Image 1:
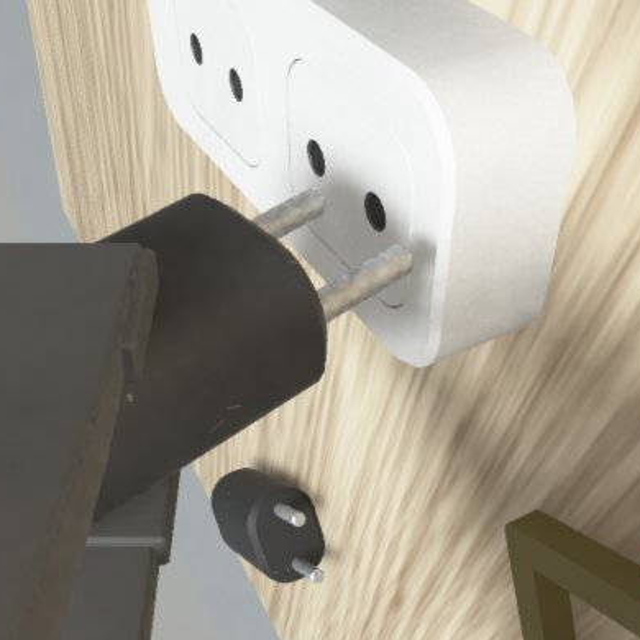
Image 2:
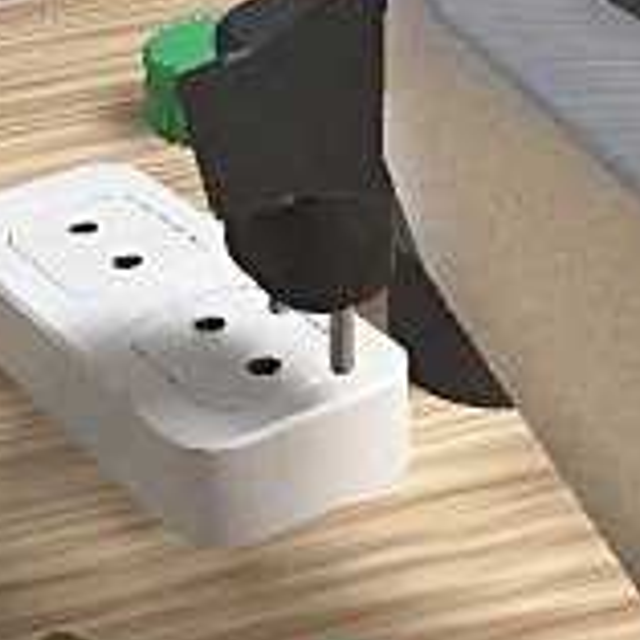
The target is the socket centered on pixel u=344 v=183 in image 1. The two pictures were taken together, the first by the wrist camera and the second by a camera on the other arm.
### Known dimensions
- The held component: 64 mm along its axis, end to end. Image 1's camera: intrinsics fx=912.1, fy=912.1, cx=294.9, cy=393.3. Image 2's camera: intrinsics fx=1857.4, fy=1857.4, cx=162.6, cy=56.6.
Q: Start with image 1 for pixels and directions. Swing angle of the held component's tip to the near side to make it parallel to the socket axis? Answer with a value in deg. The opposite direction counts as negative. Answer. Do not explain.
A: +6
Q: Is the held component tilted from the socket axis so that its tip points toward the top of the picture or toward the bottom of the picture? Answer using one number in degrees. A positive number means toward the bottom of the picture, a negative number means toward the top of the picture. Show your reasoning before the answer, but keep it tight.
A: Tip at (359, 227)
30 mm back along its center line: (184, 326)
If it were straight, that would be at (163, 293)
The difference has a component of 37.8 px toward the bottom of the picture
At about 7.69 px/mm, that's 37.8 / 7.69 = 4.9 mm
Its rear end leans asin(4.9 / 30) = 9° that way, so its tip points toward the top of the picture
Answer: -9
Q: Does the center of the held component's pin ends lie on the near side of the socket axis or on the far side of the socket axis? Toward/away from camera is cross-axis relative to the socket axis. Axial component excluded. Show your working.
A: Image 1: tip at (359, 227), socket at (344, 183)
Image 2: tip at (310, 338), socket at (236, 344)
Let g be the gap along the axis, d the offset away from image 1's camera, and s the offset downward in image 1
s ≈ 6.9 mm
In image 1 it looks -0.3 mm out along the axis: 0.9 g + 0.43 d - 0.01 s = -0.3
In image 2 it looks 13.1 mm across the axis (right is positive): -0.92 d - 0.4 s = 13.1
Solving: g = 8.0 mm, d = -17.2 mm
Answer: Near side
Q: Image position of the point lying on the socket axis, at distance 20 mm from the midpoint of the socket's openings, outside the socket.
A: (231, 219)
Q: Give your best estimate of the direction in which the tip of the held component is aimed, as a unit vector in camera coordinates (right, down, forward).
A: [0.78, -0.50, 0.37]
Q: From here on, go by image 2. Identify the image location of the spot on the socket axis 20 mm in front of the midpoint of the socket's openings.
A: (228, 248)
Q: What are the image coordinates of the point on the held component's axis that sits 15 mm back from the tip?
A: (309, 272)
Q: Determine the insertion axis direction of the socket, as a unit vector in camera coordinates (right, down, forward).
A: [0.08, 0.93, 0.37]
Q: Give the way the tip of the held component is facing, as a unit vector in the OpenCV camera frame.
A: [0.06, 0.84, 0.54]
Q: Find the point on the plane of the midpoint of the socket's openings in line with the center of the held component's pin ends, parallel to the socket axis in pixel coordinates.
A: (312, 377)
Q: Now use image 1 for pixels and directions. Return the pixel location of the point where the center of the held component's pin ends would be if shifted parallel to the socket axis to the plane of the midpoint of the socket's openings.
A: (406, 212)
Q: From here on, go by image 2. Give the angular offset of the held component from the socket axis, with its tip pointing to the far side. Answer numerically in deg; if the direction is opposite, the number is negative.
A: +11
